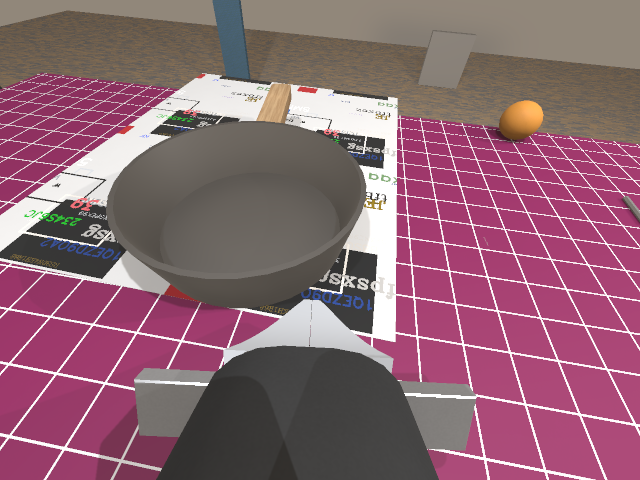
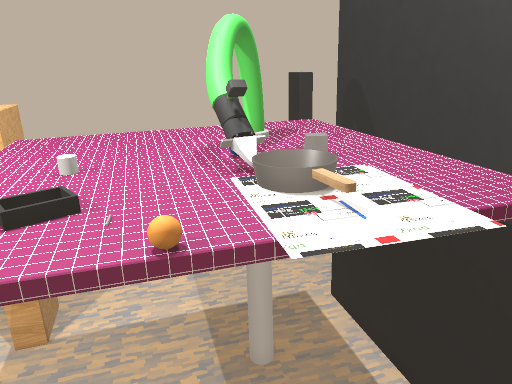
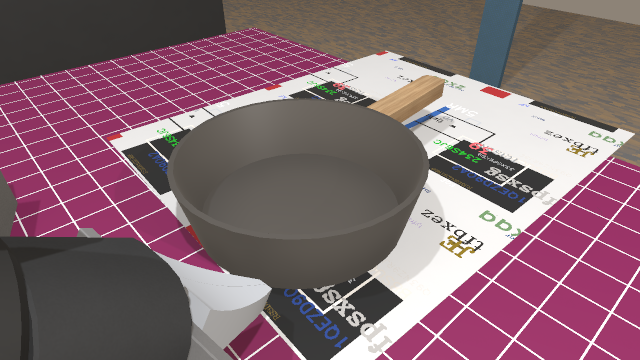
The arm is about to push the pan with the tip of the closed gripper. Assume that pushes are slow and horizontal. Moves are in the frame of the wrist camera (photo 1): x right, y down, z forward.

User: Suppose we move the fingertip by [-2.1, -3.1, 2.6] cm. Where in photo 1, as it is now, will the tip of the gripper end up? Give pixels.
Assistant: [279, 250]

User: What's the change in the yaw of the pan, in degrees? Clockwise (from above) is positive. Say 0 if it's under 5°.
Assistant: 0

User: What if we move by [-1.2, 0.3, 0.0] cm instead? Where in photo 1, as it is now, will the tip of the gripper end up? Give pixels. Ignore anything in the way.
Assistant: [289, 313]

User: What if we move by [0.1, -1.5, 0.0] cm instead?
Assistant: [313, 280]

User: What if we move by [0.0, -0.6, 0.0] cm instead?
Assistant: [311, 297]

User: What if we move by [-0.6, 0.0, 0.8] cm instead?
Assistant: [301, 305]

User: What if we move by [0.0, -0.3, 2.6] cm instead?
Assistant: [312, 294]

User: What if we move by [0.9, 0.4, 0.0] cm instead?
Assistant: [327, 315]

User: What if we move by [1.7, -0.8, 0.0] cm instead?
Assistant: [343, 293]
